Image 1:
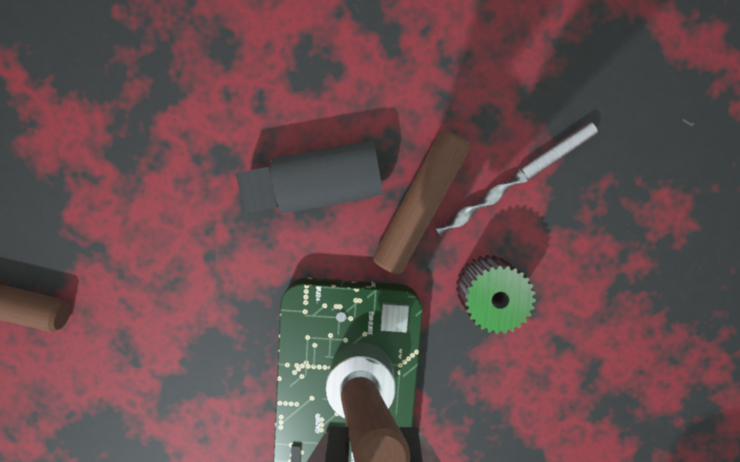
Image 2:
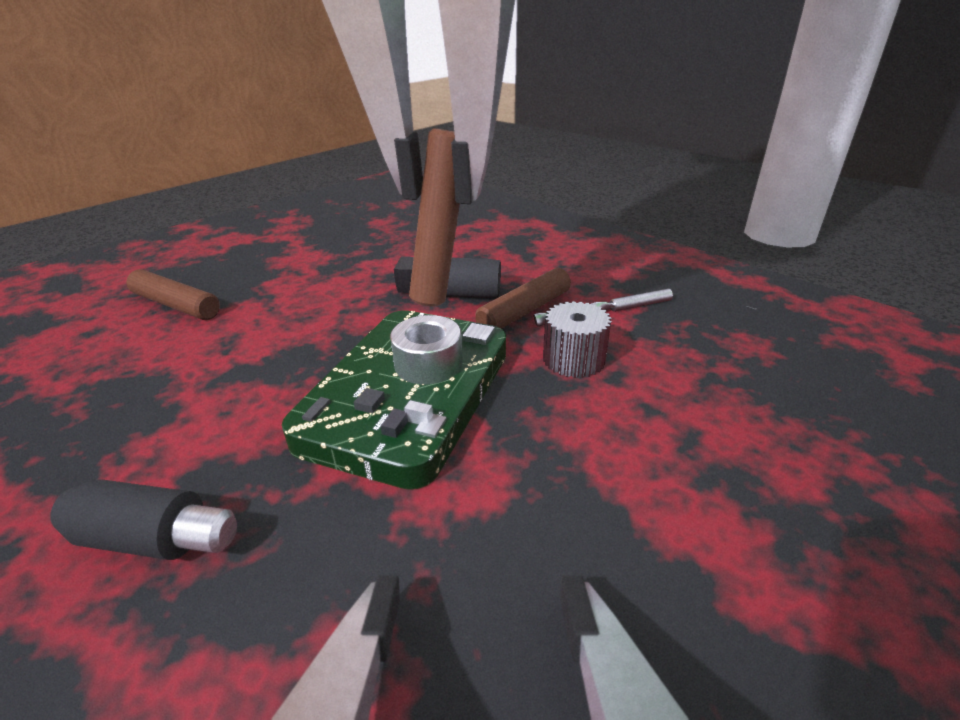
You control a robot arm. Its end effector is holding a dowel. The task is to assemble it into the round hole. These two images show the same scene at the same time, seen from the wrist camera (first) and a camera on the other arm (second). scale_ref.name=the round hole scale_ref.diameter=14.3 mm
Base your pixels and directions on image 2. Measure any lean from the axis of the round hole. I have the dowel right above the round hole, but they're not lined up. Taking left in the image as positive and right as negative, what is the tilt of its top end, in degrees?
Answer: -12°
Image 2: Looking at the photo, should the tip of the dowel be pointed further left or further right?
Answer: It should be pointed further right.
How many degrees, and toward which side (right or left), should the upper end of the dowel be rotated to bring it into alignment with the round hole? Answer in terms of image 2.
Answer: 12° to the left
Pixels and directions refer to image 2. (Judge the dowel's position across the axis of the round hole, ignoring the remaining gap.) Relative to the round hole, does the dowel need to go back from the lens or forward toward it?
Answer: Forward toward the lens, 3.5 mm.
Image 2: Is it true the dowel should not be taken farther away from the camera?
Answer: Yes
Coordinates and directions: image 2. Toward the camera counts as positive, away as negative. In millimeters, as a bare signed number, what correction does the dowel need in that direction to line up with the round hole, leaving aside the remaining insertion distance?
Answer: 3.5
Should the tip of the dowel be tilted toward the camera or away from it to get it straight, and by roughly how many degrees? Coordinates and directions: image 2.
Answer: Away from the camera, 9°
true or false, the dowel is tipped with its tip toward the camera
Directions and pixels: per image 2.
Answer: true
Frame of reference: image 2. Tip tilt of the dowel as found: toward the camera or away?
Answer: As found, the tip is tilted 9° toward the camera.
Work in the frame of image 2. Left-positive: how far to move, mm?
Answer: 1.4 mm
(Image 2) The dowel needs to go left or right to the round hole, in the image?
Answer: Left
